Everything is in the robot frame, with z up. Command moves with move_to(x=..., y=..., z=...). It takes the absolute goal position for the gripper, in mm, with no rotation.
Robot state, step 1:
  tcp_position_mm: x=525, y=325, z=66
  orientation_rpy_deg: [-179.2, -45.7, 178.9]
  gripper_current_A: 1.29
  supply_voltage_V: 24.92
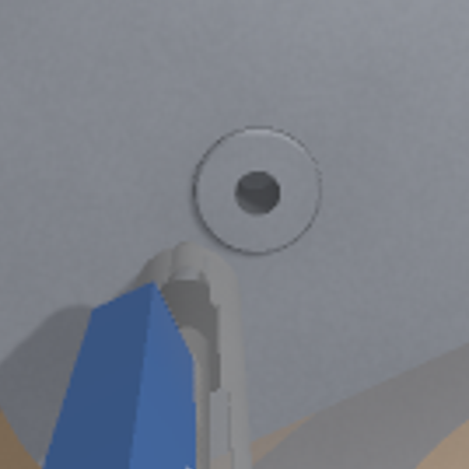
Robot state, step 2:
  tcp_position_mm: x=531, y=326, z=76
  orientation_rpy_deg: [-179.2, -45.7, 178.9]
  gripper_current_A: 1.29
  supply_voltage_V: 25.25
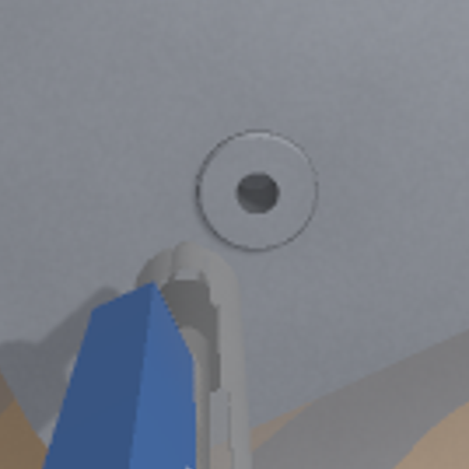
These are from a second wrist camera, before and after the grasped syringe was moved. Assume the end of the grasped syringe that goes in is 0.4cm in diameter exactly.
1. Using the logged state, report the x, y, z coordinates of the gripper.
x=531, y=326, z=76
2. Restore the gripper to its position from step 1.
move_to(x=525, y=325, z=66)
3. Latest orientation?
[-179.2, -45.7, 178.9]
